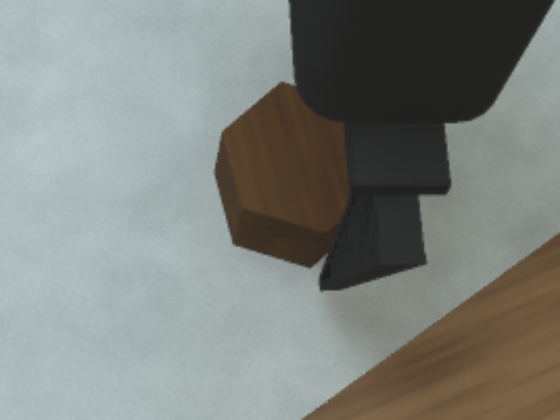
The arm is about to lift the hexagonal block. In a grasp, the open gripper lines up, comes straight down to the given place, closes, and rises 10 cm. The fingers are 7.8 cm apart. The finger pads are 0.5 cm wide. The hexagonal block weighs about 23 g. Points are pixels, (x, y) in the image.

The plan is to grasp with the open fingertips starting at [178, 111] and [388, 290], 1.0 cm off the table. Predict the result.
It's held firmly, and lifts cleanly.
